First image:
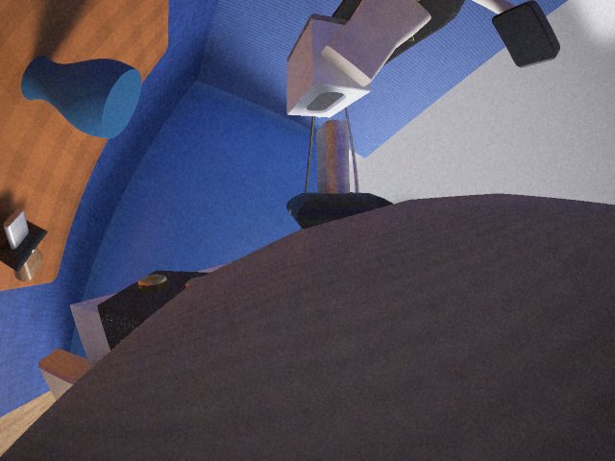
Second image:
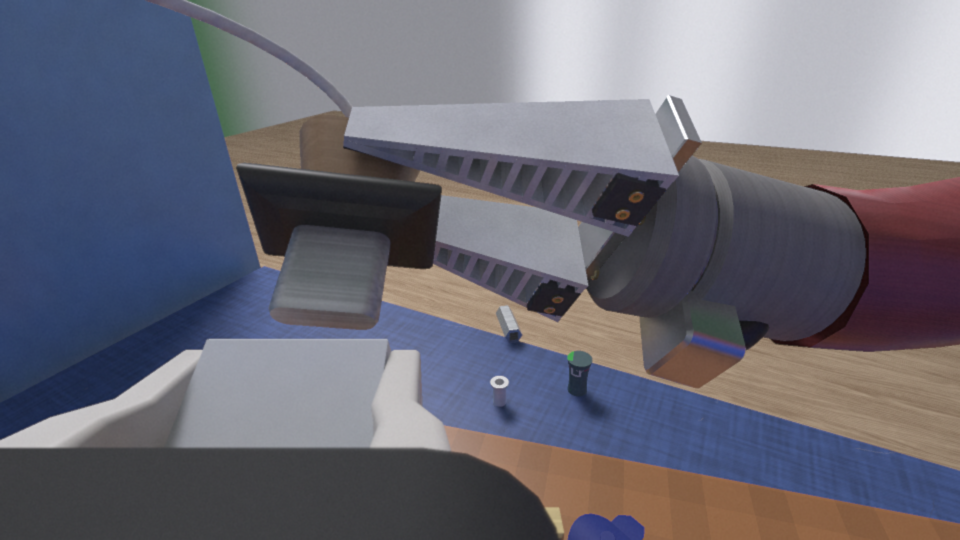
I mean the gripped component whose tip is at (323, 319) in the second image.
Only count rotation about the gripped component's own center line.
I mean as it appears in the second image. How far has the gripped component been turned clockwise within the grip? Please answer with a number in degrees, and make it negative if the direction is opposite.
-8

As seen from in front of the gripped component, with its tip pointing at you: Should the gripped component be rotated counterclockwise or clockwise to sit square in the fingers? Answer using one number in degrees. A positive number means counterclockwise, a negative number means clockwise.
-8

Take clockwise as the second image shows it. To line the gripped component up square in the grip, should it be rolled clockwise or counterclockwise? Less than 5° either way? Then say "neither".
Clockwise
